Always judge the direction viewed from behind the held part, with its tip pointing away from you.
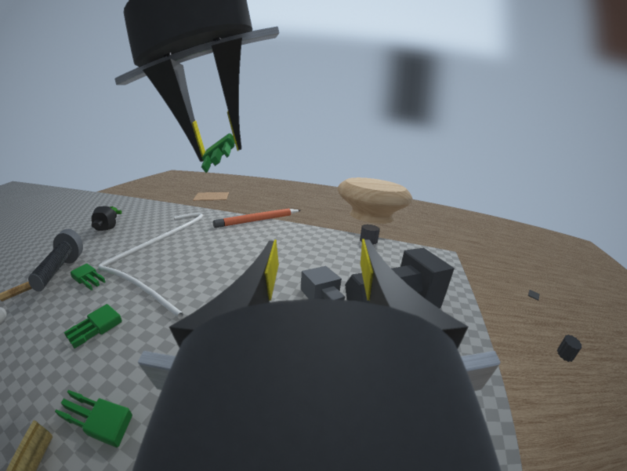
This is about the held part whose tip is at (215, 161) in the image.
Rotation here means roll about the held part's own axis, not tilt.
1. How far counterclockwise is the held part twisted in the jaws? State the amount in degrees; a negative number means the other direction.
-19.6
